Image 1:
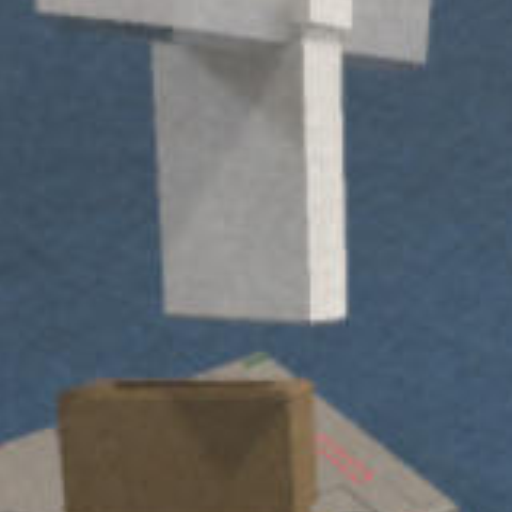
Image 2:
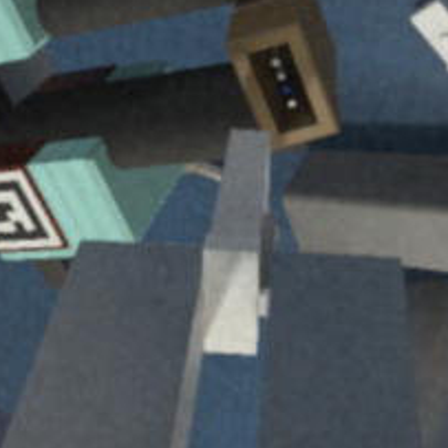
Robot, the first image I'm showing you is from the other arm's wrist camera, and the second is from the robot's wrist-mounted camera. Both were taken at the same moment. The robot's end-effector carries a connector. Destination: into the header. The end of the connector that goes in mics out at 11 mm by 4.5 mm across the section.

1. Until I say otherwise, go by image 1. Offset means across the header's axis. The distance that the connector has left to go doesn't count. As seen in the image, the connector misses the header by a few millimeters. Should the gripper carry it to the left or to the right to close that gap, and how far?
To the left, 4.7 mm
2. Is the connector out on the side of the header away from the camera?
No
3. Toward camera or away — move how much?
7.3 mm away from the camera.
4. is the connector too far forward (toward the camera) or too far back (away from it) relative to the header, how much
too far forward, 7.3 mm
